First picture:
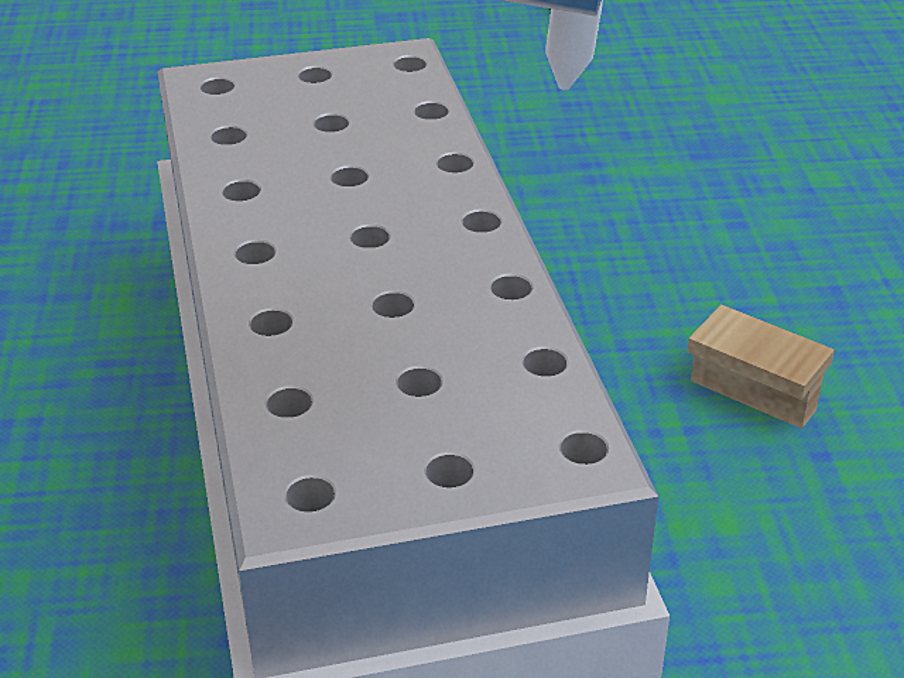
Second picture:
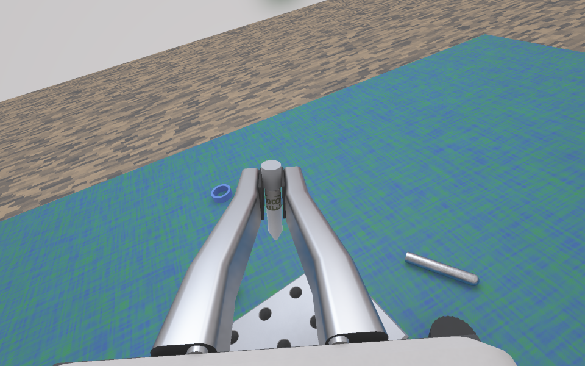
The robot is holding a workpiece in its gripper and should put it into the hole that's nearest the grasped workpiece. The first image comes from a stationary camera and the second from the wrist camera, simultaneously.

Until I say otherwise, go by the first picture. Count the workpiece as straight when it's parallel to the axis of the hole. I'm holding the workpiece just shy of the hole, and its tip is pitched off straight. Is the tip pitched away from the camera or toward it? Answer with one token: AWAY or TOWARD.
AWAY
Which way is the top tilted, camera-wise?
Toward the camera.
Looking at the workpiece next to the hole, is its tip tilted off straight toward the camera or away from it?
Its tip is tilted off away from the camera.
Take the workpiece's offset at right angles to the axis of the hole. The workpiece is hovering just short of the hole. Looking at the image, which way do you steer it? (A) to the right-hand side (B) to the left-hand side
B
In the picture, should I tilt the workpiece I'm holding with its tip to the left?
No
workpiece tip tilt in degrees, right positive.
-5
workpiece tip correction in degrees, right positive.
5
